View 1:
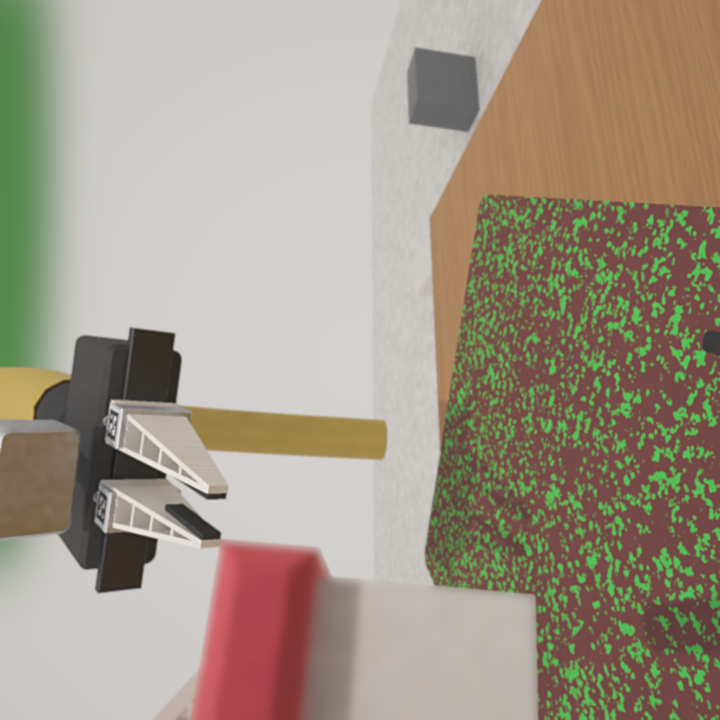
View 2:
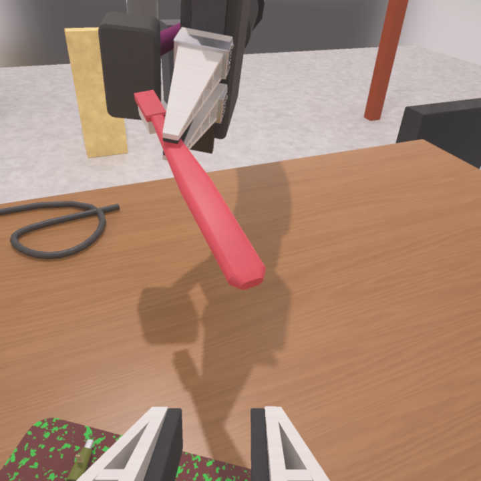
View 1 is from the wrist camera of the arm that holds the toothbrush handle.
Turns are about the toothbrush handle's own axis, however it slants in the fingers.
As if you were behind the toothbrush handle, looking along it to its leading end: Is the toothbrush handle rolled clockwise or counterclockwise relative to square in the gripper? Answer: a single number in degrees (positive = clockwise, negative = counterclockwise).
5
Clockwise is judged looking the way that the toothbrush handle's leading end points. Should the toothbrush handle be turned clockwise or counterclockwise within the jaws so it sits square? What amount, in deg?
Counterclockwise, 5 degrees
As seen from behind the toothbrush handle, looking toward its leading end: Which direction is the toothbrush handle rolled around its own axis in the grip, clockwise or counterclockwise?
Clockwise
